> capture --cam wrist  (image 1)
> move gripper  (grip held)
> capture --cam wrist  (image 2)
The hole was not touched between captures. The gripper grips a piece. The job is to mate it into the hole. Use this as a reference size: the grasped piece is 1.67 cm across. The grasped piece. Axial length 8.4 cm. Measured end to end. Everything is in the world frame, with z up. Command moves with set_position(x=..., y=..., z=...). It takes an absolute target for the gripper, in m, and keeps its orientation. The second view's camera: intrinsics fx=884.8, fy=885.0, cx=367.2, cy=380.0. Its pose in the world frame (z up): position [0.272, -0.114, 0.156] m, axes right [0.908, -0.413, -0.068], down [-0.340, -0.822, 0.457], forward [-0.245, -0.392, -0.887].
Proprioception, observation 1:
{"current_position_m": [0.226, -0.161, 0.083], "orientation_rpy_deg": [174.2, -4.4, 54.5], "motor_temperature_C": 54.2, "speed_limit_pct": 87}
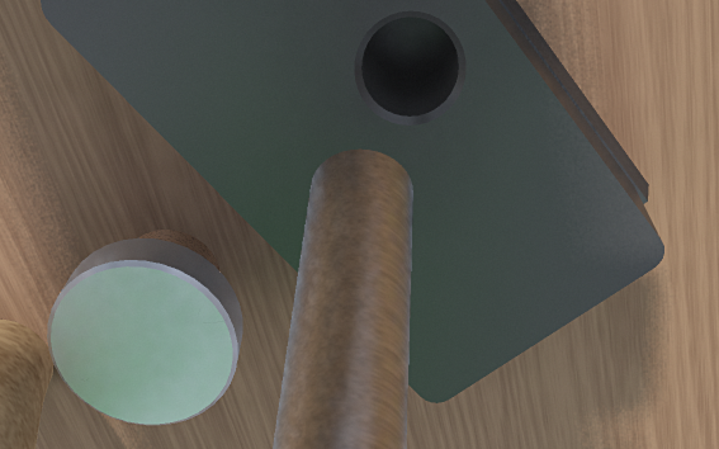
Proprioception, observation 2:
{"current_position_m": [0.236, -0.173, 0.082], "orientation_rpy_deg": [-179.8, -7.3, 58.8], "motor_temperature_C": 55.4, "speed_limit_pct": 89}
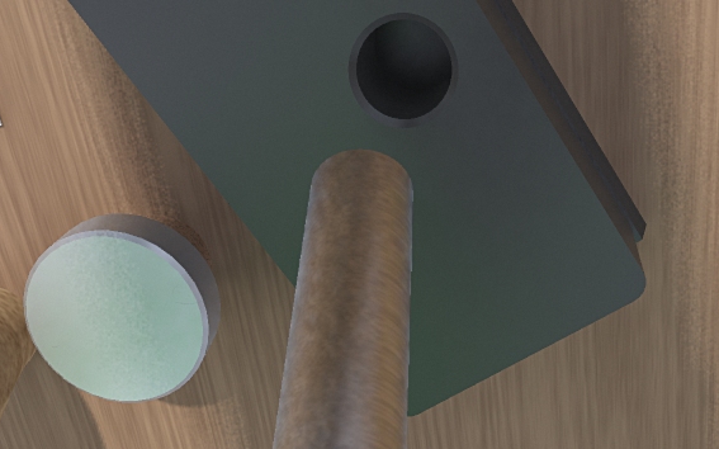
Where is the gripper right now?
[0.236, -0.173, 0.082]
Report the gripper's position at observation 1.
[0.226, -0.161, 0.083]
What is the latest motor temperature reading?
55.4 C
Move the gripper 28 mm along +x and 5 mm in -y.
set_position(x=0.264, y=-0.178, z=0.082)
